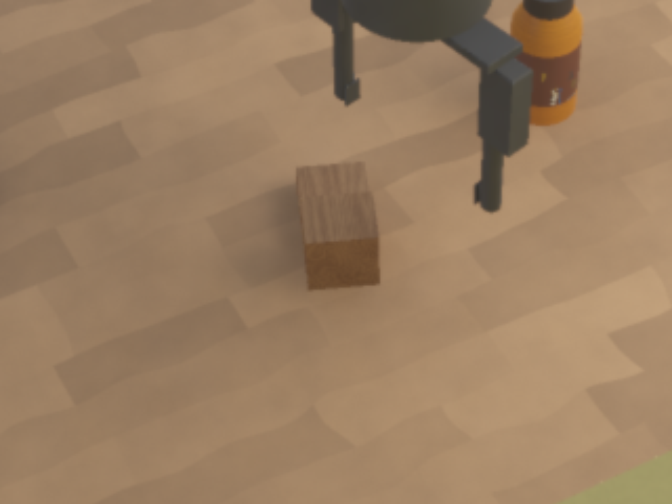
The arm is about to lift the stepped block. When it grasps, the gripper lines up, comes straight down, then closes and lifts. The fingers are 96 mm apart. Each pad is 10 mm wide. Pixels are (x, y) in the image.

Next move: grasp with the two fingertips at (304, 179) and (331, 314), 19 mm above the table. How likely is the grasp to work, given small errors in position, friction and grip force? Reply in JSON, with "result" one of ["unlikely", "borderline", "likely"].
{"result": "likely"}
